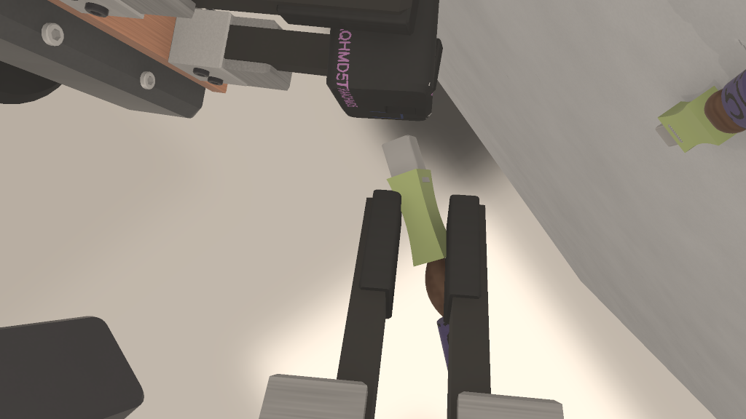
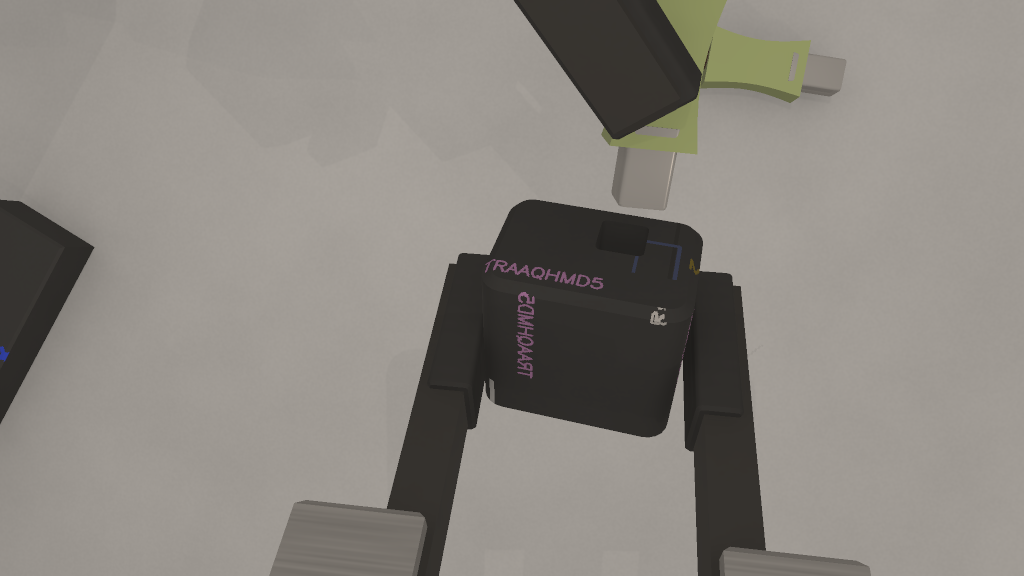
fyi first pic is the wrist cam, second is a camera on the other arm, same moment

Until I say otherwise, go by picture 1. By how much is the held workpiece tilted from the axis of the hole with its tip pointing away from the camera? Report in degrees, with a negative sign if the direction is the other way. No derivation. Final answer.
1
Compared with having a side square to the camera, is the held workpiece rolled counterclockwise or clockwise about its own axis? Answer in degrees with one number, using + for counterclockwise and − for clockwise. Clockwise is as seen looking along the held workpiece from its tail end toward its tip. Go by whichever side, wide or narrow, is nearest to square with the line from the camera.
16
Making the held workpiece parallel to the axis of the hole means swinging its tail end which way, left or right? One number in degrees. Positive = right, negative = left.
-21
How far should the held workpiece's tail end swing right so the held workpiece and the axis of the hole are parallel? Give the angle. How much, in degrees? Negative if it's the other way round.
-21
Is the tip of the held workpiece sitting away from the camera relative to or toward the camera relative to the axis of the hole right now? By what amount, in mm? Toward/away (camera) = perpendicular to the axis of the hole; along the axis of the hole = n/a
Away, 1.5 mm
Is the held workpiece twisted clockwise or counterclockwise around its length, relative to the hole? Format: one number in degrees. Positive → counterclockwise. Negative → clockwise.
17
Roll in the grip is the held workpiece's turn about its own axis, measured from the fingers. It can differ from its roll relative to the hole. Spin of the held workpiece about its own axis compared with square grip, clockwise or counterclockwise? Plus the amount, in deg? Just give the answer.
Counterclockwise, 17 degrees
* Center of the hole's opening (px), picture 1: (400, 110)
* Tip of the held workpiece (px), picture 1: (398, 140)
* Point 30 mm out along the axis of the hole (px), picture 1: (391, 239)
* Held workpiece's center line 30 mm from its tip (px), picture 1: (437, 263)
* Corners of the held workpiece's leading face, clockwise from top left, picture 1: (380, 144), (407, 134), (416, 136), (390, 146)
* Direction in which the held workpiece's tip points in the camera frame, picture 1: [-0.29, -0.95, 0.06]
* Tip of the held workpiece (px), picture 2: (637, 202)
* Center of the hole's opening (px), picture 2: (622, 237)
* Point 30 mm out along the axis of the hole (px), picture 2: (647, 44)
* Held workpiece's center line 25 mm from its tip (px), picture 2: (670, 16)
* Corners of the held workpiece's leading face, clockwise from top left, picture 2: (610, 193), (656, 197), (667, 211), (618, 206)
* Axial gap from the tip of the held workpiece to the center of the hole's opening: 6.8 mm
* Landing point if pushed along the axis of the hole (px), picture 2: (632, 239)
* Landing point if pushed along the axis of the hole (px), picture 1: (400, 112)
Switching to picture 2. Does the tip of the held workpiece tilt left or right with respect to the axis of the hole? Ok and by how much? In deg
Left, 2 degrees
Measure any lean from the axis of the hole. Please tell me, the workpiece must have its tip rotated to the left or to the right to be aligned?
To the right.
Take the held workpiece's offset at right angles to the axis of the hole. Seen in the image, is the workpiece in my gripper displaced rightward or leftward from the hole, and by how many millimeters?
Rightward, 1.5 mm
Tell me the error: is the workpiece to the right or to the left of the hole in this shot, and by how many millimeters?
To the right, 1.5 millimeters
